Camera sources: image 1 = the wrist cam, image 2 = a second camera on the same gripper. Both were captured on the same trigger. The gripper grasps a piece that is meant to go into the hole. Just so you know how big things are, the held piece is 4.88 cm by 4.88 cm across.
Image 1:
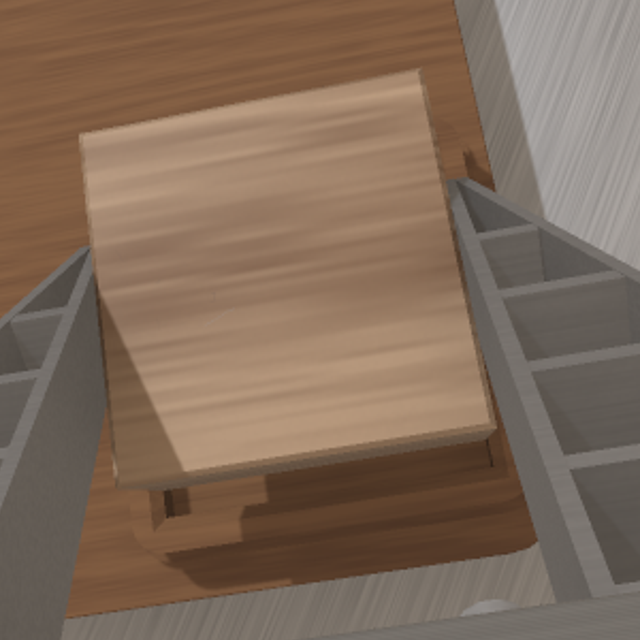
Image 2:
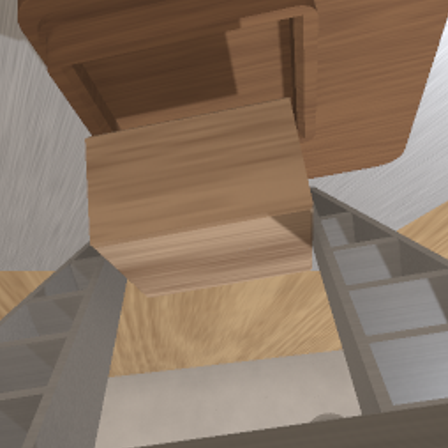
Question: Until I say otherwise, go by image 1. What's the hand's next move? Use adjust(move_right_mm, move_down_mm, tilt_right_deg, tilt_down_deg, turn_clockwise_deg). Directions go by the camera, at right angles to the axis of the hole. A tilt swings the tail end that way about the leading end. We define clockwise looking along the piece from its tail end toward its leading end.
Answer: adjust(-1.4, 0.8, 0, 0, 0)
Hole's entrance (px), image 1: (300, 328)
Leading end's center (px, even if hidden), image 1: (297, 306)
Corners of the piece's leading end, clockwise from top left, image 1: (134, 190), (419, 137), (479, 435), (168, 484)
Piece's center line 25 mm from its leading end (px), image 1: (276, 274)
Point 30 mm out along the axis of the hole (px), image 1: (277, 297)
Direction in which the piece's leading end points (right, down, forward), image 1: [0.15, 0.27, 0.95]
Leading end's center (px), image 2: (202, 162)
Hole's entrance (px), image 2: (200, 107)
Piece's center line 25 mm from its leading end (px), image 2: (214, 249)
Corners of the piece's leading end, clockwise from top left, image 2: (88, 136), (285, 97), (291, 181), (140, 209)
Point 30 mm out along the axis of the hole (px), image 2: (214, 205)
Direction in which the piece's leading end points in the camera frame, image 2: [-0.12, -0.90, 0.41]
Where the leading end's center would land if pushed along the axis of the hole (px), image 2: (195, 109)
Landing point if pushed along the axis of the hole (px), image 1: (308, 322)
